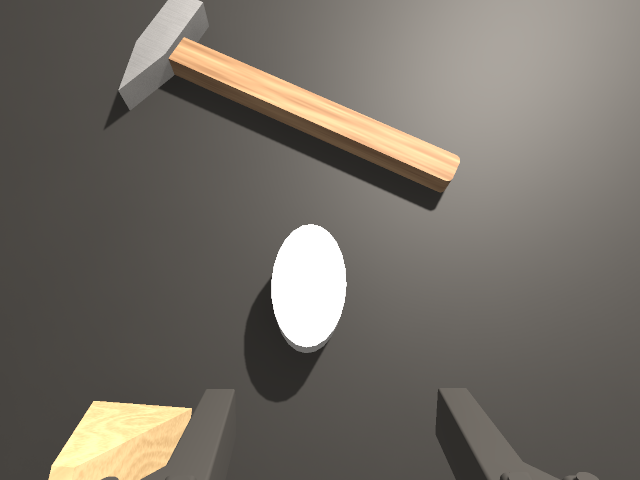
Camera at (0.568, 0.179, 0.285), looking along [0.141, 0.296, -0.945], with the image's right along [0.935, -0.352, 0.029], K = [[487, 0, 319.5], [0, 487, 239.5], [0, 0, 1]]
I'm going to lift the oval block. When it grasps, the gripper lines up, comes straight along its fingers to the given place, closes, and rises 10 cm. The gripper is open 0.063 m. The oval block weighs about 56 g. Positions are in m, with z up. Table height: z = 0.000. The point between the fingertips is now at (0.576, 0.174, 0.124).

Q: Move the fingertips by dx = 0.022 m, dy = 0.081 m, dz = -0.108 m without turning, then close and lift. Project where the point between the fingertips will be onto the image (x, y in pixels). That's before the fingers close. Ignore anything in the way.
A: (309, 257)

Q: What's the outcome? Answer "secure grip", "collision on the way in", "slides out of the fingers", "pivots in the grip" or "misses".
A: secure grip

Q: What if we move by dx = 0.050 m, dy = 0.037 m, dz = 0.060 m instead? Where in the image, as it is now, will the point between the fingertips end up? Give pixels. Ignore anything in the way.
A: (492, 176)

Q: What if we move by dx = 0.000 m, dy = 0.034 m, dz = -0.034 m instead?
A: (301, 328)
